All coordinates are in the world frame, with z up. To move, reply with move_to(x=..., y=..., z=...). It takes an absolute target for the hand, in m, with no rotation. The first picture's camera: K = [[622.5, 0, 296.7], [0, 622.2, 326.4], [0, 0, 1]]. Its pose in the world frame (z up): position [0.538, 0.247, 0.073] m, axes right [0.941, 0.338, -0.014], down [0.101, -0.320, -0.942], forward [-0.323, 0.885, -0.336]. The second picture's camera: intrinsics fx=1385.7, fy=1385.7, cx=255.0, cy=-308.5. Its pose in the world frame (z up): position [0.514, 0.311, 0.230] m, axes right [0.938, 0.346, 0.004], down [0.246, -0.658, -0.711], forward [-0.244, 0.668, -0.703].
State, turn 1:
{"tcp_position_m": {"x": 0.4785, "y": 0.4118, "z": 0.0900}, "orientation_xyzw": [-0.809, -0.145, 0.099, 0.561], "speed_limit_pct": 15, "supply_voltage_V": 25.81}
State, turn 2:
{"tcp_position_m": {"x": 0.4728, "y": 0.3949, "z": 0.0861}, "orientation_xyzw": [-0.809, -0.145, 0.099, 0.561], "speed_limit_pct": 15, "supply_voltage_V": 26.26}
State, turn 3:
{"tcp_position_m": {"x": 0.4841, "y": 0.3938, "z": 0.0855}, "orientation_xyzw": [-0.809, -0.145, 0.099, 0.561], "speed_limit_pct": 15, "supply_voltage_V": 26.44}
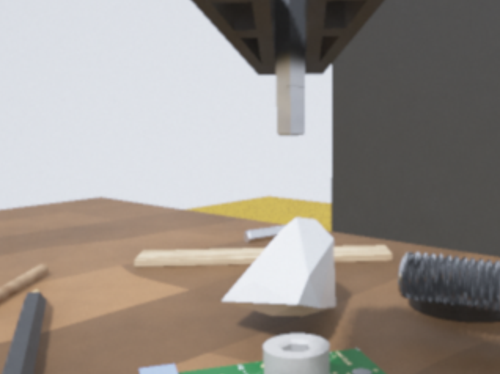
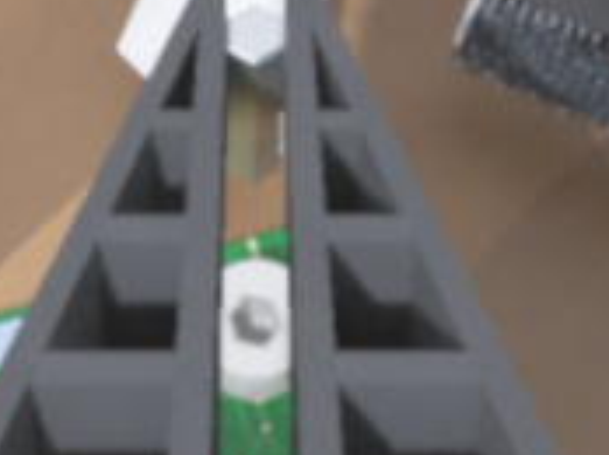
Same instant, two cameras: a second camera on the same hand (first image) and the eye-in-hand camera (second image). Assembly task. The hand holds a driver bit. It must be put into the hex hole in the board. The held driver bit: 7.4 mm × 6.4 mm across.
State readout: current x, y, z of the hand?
{"x": 0.4841, "y": 0.3938, "z": 0.0855}
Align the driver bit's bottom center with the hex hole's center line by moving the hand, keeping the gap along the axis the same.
move_to(x=0.4843, y=0.3948, z=0.0855)
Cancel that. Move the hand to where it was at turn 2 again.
move_to(x=0.4728, y=0.3949, z=0.0861)
